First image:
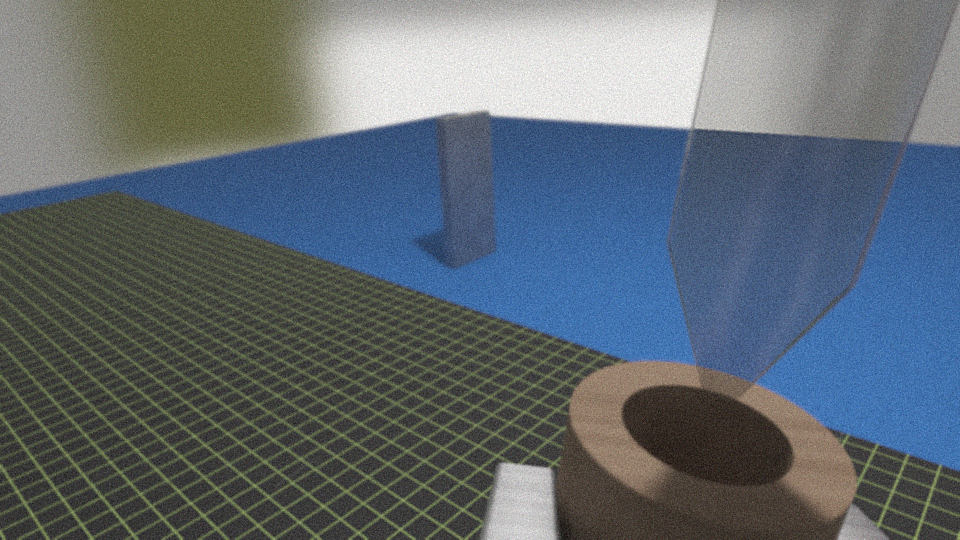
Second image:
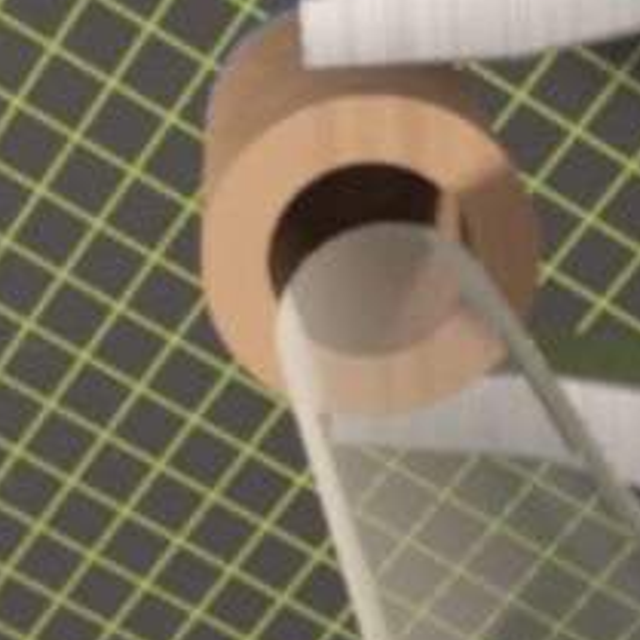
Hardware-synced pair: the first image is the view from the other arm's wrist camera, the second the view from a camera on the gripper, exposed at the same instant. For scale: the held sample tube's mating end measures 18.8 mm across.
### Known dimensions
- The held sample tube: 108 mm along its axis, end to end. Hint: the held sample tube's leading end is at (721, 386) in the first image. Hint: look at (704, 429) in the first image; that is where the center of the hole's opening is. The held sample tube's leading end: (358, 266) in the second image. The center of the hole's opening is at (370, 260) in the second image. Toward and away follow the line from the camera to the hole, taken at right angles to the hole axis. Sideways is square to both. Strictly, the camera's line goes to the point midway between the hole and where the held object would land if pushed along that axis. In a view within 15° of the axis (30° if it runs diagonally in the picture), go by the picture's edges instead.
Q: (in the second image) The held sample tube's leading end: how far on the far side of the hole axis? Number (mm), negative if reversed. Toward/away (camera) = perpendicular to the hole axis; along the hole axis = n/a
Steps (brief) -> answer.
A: The second image: tip at (358, 266), hole at (370, 260)
The first image: tip at (721, 386), hole at (704, 429)
Let g be the gap along the axis, d the offset away from the second image's camera, and s the offset to the right in the second image
s ≈ -1.2 mm
In the second image it looks 0.3 mm out along the axis: 0.31 g + 0.95 d + 0.01 s = 0.3
In the first image it looks 5.3 mm out along the axis: 0.85 g - 0.26 d - 0.45 s = 5.3
Solving: g = 5.2 mm, d = -1.4 mm
Answer: -1.4
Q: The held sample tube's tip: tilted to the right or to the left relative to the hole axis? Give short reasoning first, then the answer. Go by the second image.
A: Tip at (358, 266)
50 mm back along its center line: (469, 502)
If it were straight, that would be at (407, 491)
The difference has a component of 57.7 px to the right
At about 15.0 px/mm, that's 57.7 / 15.0 = 3.8 mm
Its rear end leans asin(3.8 / 50) = 4° that way, so its tip points to the left
Answer: left
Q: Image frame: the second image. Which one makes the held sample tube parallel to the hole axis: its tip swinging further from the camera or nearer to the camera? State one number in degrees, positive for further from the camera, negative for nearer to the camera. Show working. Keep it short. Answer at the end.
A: If it were straight, the held sample tube would be seen about 18° from end-on
It's seen about 20° from end-on
Its rear end leans 20 - 18 = 2° further from the camera, so its tip points nearer to the camera
Answer: 2
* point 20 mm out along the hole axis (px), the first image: (746, 272)
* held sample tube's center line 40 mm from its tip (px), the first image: (823, 22)
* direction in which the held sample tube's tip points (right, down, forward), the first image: [-0.06, 0.90, 0.44]
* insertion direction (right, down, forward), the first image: [-0.09, 0.93, 0.36]
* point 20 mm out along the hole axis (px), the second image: (387, 331)
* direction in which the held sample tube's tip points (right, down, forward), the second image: [-0.03, -0.28, 0.96]
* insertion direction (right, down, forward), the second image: [0.05, -0.26, 0.96]
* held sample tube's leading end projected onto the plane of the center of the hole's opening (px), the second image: (354, 249)
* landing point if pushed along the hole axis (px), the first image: (711, 423)
